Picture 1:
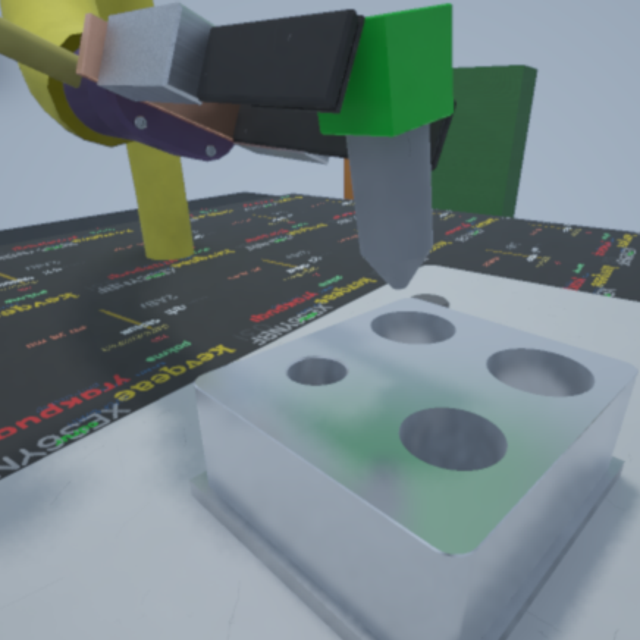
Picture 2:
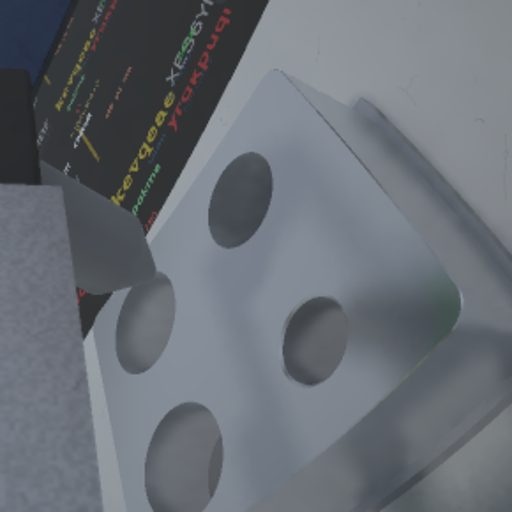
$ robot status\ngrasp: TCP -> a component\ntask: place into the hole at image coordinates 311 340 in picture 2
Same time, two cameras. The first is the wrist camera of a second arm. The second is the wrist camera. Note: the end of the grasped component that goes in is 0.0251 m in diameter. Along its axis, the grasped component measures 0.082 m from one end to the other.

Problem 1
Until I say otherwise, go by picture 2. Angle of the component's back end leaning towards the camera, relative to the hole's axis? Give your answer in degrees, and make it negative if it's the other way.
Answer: 7.4
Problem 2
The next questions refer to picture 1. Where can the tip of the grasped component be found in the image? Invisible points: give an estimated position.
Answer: (399, 285)
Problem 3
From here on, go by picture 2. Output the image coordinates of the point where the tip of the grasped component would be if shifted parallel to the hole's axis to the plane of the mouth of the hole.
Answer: (250, 301)
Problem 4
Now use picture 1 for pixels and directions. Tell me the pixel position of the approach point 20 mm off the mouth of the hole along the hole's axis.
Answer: (316, 325)
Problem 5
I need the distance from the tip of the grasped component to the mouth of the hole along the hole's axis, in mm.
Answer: 40.2 mm
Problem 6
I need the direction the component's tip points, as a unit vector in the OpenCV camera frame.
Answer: [0.14, 0.82, 0.56]
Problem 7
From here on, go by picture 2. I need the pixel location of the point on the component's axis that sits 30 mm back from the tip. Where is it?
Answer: (69, 231)
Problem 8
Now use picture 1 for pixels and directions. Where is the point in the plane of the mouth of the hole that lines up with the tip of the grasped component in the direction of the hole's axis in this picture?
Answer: (393, 382)
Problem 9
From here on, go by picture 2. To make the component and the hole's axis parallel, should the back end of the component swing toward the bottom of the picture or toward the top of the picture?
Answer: down
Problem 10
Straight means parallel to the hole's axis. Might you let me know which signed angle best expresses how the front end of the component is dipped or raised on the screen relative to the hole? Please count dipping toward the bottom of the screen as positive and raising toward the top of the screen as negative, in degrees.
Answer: +9.2°
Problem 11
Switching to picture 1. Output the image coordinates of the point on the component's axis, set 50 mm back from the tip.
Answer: (387, 139)
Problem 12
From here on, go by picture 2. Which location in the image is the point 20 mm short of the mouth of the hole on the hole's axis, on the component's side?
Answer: (262, 328)
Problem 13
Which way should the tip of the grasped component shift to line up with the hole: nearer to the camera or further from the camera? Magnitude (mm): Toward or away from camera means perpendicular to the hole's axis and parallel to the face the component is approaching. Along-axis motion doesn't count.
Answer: nearer, 31.8 mm
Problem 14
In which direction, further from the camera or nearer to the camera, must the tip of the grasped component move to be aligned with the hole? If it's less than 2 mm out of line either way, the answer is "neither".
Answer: nearer
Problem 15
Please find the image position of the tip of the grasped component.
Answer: (148, 273)
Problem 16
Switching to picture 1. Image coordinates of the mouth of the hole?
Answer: (317, 369)
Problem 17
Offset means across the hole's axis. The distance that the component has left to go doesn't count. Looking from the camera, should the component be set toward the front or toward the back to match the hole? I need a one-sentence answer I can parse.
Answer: It should be set toward the back.
